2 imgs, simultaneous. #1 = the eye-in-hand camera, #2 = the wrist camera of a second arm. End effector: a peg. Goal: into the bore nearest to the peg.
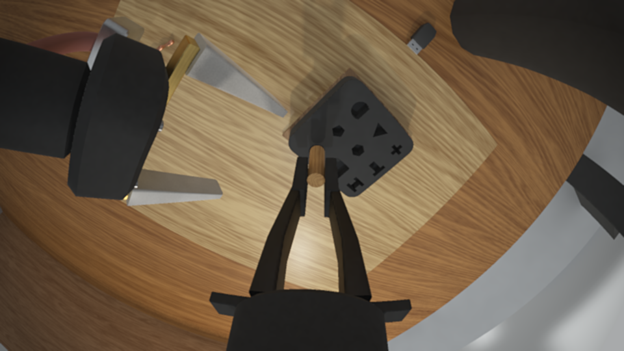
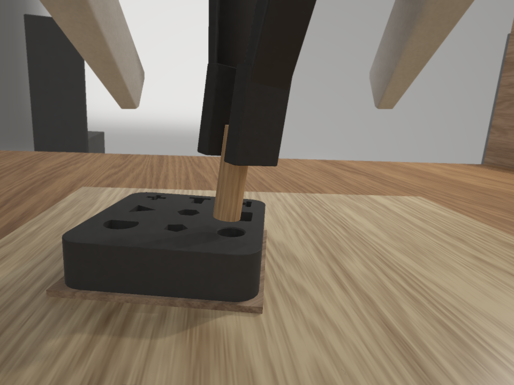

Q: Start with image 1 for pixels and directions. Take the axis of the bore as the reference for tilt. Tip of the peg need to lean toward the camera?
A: No

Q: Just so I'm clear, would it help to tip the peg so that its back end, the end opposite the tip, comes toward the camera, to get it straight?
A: Yes

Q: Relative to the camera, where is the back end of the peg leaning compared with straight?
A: Away from the camera

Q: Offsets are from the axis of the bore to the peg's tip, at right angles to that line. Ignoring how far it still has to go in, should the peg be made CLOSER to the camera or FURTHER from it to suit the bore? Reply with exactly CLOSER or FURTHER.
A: FURTHER

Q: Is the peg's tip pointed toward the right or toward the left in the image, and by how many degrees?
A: Toward the right, 4°
